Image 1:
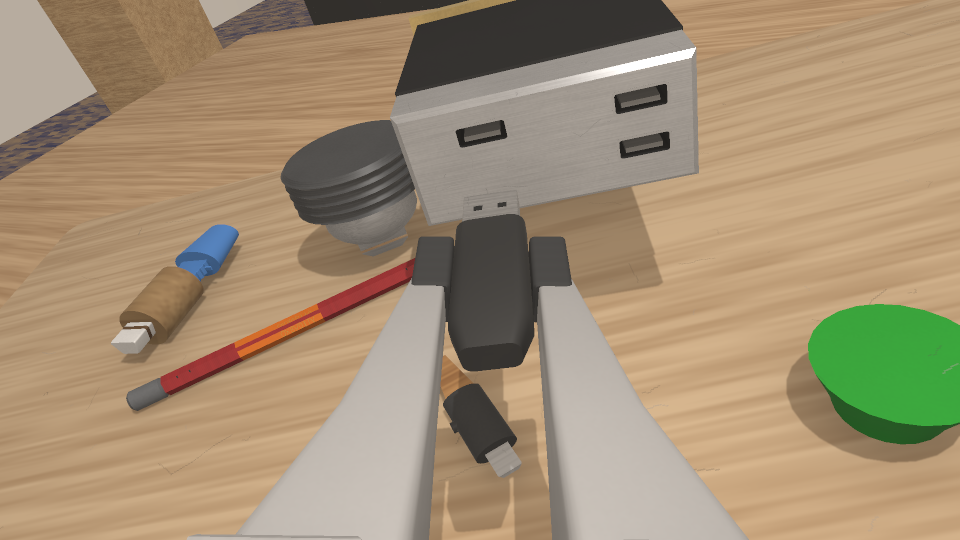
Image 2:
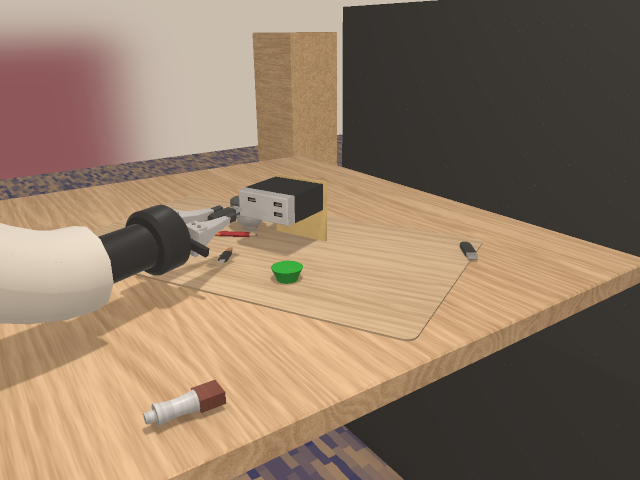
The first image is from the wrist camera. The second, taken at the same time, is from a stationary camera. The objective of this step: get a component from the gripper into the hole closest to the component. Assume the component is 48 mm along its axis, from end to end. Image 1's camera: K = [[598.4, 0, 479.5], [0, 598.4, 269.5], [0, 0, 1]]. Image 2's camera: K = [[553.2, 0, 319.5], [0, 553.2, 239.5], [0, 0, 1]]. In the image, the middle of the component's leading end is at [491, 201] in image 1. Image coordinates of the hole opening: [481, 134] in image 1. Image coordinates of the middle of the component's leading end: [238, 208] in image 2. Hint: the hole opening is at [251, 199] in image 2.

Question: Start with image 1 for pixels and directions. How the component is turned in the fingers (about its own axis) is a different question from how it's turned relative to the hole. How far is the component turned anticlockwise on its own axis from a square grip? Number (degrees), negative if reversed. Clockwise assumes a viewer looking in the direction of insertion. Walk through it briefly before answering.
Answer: Across its tip, its midline runs from [465, 205] to [518, 197]
Square in the fingers, that would run from [465, 201] to [518, 201]
So it's rolled about 10° anticlockwise
So: 10
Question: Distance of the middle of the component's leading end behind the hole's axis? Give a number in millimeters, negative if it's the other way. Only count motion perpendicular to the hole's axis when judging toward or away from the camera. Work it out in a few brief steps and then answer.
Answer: Image 1: tip at [491, 201], hole at [481, 134]
Image 2: tip at [238, 208], hole at [251, 199]
Let g be the gap along the axis, d the offset away from image 1's camera, and s the offset to the right in image 1
s ≈ 2.8 mm
In image 1 it looks 14.6 mm out along the axis: 0.43 g + 0.9 d - 0.02 s = 14.6
In image 2 it looks 18.8 mm out along the axis: 0.68 g + 0.46 d - 0.57 s = 18.8
Solving: g = 28.0 mm, d = 2.9 mm
So: 2.9
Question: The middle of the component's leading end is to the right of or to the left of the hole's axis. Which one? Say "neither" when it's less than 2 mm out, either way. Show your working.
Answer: Tip at [491, 201], hole at [481, 134]
Gap along the axis ≈ 28.0 mm
Pushed straight in, it lands at [491, 144]
Its miss has a component of 10.6 px to the right
Scale that way ≈ 3.85 px/mm
Offset = 10.6 / 3.85 = 2.8 mm
So: Right
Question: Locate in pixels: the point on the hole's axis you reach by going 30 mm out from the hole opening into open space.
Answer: [479, 194]
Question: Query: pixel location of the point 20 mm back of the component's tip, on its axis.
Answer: [491, 254]
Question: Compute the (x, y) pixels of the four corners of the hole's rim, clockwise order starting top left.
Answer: [454, 130], [503, 119], [507, 137], [460, 148]
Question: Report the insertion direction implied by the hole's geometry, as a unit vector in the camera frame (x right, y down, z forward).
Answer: [0.02, -0.62, 0.78]
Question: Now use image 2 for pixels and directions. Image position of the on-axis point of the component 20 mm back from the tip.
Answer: [227, 212]
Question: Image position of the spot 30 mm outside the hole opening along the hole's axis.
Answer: [235, 205]
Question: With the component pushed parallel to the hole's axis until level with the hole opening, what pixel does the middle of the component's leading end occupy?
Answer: [253, 202]
